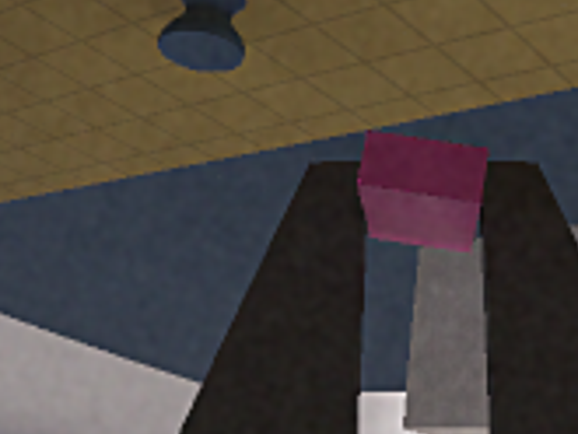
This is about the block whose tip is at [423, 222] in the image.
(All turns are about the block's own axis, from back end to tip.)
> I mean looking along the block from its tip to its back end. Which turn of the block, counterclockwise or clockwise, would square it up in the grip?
clockwise
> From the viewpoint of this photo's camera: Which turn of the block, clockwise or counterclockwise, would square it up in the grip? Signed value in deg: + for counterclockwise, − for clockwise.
9
